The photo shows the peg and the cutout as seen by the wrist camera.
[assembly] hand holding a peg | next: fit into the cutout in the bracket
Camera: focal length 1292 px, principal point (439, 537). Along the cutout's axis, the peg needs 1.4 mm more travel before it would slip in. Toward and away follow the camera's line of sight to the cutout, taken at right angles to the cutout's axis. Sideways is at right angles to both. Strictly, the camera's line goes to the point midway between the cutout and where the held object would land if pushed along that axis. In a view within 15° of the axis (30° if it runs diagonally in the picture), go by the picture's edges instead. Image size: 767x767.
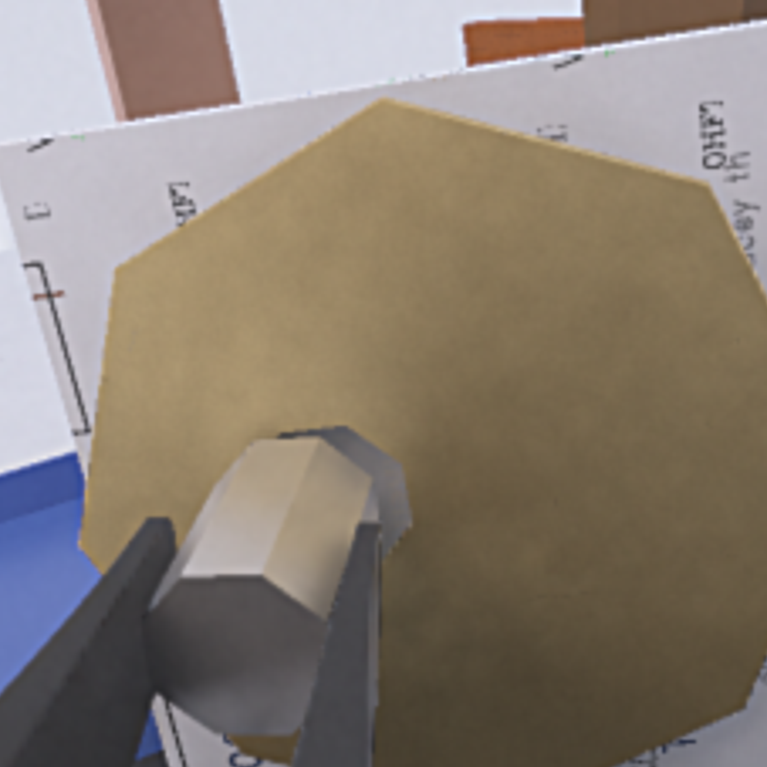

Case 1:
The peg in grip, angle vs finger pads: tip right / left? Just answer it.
Right
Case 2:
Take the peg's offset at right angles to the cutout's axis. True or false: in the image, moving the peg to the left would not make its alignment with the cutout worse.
False
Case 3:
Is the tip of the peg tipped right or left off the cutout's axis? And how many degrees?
Right, 0.4 degrees
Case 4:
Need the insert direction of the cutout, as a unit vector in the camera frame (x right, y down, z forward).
[0.07, -0.43, 0.90]
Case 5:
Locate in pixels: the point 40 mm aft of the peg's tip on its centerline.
(239, 653)
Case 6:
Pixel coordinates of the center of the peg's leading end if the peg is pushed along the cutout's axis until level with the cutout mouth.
(300, 507)
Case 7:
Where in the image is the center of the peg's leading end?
(298, 511)
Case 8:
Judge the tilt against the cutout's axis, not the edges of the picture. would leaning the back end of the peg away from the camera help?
no
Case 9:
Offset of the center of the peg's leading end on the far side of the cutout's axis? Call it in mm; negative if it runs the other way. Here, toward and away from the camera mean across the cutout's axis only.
+2.4
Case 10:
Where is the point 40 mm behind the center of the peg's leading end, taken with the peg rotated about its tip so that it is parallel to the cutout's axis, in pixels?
(248, 635)
